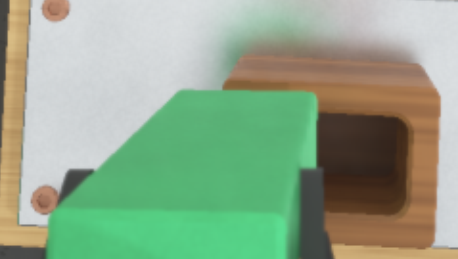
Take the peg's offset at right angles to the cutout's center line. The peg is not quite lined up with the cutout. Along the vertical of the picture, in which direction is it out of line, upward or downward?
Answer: Upward
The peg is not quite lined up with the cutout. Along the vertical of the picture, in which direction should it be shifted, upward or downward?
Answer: Downward
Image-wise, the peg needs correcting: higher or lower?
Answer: Lower
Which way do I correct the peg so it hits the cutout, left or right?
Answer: right
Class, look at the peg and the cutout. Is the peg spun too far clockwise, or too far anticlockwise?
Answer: anticlockwise
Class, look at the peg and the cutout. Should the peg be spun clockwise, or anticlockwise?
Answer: clockwise
